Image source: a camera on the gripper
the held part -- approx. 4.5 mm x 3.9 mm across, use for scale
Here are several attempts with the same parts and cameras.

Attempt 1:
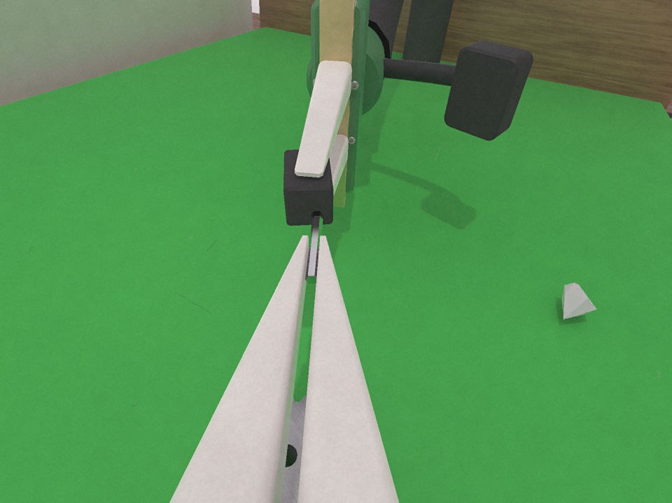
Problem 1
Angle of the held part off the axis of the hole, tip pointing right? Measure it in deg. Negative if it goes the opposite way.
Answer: 5
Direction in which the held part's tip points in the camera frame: [0.02, -0.60, 0.80]

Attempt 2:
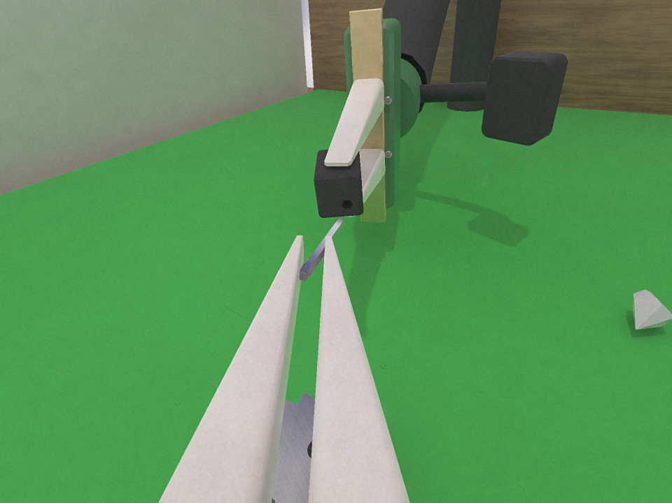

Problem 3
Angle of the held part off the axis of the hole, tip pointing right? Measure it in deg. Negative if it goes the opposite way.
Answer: 20
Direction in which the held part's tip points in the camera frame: [0.36, -0.54, 0.76]
